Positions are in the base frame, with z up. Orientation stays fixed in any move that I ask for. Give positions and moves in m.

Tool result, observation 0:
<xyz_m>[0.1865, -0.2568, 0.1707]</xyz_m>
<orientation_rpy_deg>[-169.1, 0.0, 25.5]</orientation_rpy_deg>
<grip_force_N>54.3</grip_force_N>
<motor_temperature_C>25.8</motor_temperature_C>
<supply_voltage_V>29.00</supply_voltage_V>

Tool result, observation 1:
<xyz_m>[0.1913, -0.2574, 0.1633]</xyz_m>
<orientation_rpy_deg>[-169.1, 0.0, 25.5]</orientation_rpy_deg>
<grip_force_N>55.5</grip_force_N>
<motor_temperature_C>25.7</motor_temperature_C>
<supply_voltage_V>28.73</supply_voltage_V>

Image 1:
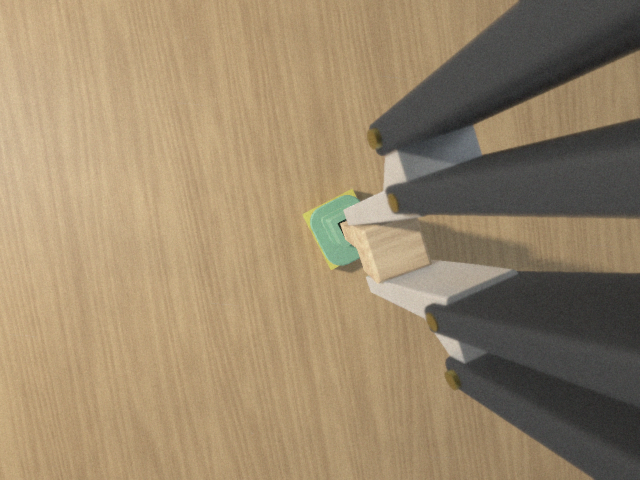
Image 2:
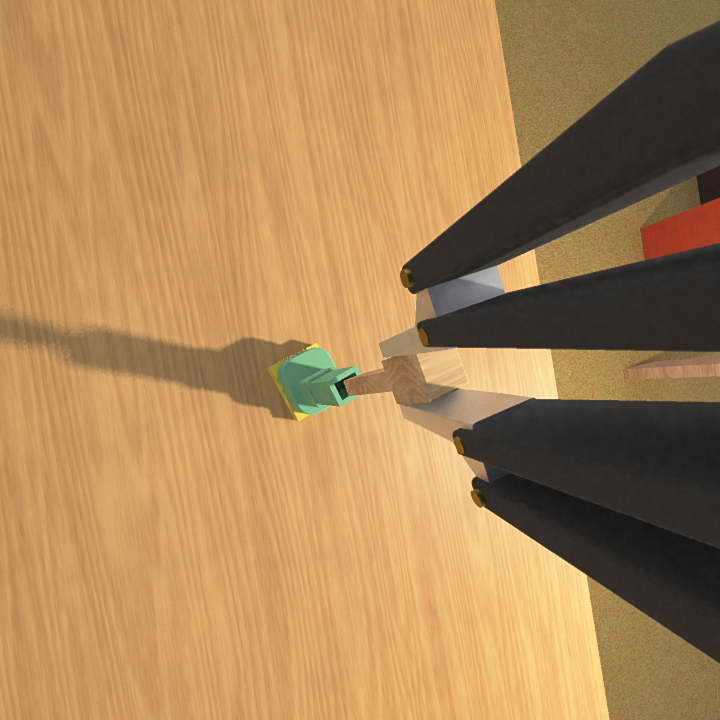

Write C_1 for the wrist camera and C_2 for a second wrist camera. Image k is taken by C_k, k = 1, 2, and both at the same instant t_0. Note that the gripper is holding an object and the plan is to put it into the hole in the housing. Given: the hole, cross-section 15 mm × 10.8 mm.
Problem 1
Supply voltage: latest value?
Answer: 28.73 V

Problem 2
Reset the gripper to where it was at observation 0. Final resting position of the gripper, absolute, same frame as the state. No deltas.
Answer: [0.1865, -0.2568, 0.1707]

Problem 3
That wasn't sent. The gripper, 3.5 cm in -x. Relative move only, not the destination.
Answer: [-0.0350, 0.0000, 0.0000]
